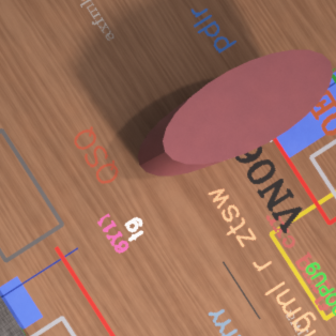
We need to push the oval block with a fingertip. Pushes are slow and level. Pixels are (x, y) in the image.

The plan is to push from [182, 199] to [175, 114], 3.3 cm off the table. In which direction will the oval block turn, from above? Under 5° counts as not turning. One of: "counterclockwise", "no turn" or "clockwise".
clockwise
